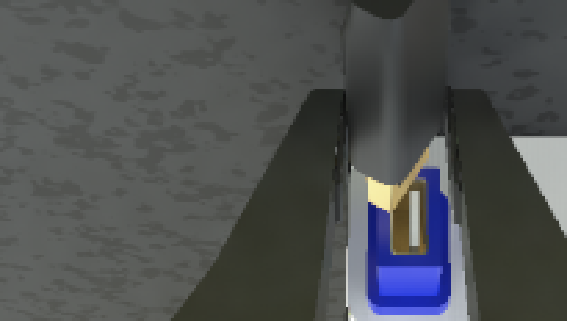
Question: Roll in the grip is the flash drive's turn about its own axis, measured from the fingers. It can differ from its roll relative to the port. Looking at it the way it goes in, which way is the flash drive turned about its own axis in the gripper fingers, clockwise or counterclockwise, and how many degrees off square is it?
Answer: 30.7° clockwise
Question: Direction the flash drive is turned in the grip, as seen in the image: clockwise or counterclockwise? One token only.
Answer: clockwise
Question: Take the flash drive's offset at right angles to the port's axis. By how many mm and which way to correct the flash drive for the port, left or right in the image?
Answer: 1.8 mm right
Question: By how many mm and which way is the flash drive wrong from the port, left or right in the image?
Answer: 1.8 mm left
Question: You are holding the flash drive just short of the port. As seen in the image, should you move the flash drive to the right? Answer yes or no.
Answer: Yes
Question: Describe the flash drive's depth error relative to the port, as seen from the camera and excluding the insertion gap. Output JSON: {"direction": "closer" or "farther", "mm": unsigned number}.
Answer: {"direction": "farther", "mm": 6.1}
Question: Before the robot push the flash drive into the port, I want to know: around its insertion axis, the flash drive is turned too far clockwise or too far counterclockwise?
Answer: Too far clockwise
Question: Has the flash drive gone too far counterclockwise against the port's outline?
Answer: No
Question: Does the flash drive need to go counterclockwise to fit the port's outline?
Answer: Yes
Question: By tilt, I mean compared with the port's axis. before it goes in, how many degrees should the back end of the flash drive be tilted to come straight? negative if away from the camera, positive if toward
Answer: +5.1°
